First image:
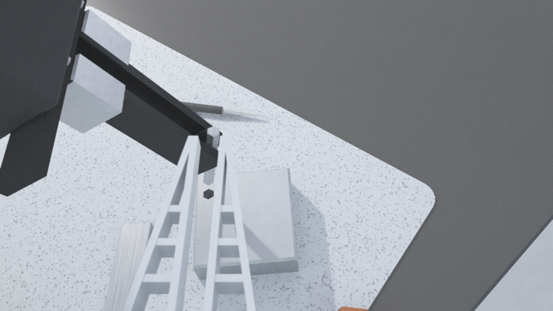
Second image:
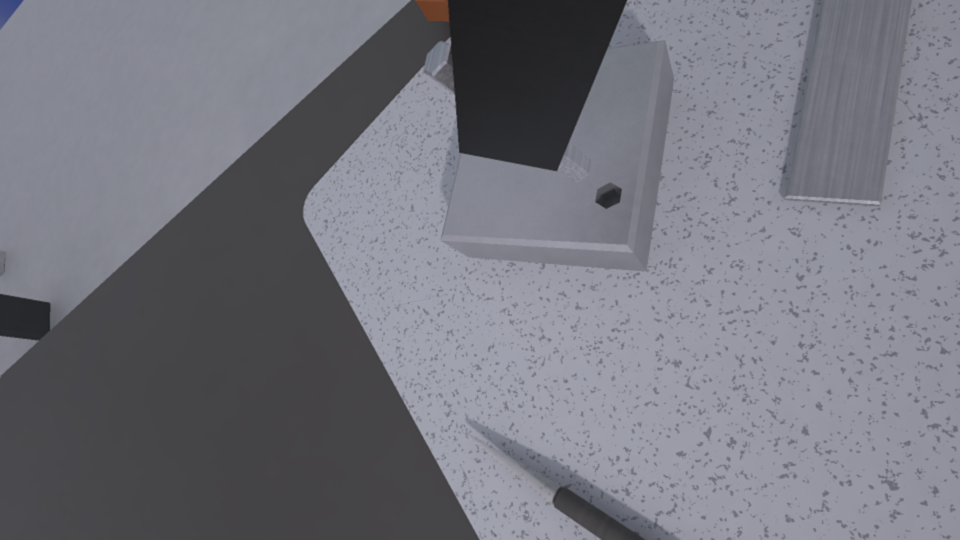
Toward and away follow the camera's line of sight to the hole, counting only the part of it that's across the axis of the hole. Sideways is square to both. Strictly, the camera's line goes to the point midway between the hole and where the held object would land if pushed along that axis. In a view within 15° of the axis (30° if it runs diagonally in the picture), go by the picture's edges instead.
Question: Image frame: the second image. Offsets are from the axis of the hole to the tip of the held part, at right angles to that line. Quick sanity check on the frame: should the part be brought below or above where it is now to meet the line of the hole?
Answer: Below

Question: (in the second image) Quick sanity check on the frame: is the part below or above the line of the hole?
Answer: Above

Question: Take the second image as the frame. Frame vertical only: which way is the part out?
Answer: Toward the top

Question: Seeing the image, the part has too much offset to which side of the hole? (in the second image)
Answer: The left

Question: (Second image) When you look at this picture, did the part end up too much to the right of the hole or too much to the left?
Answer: left

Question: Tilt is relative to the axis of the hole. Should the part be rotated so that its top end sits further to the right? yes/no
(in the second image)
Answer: yes
